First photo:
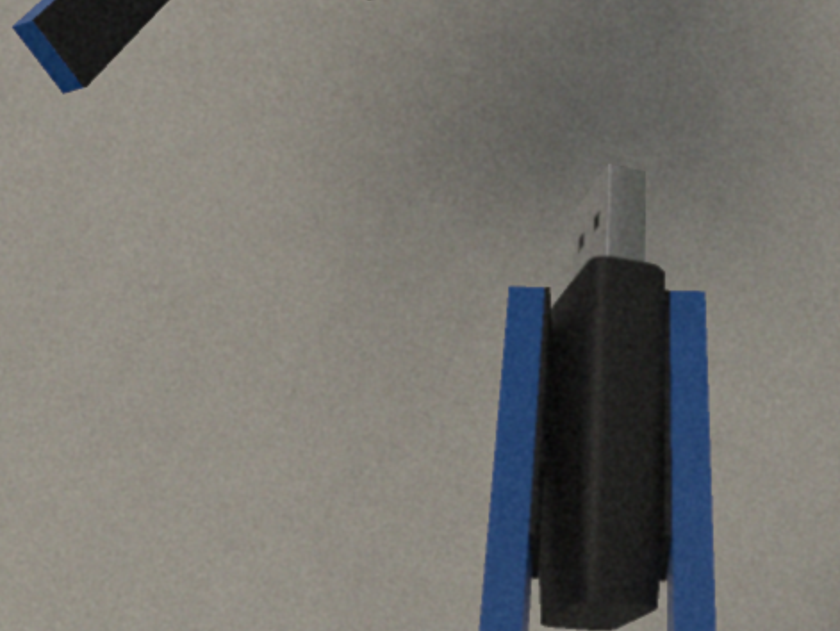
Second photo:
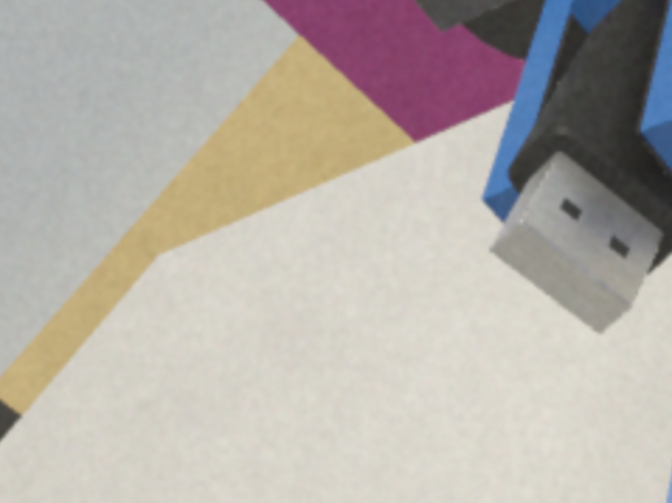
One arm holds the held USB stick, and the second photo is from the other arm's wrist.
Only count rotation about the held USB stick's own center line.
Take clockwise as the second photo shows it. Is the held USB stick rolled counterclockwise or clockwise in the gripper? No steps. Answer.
counterclockwise
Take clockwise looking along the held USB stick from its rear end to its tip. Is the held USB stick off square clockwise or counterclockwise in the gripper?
clockwise
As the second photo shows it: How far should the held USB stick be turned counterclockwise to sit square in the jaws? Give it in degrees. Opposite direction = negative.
-19
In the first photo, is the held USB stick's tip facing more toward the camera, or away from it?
away
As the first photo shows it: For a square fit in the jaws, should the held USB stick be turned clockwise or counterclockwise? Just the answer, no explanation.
counterclockwise
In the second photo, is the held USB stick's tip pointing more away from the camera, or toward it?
toward
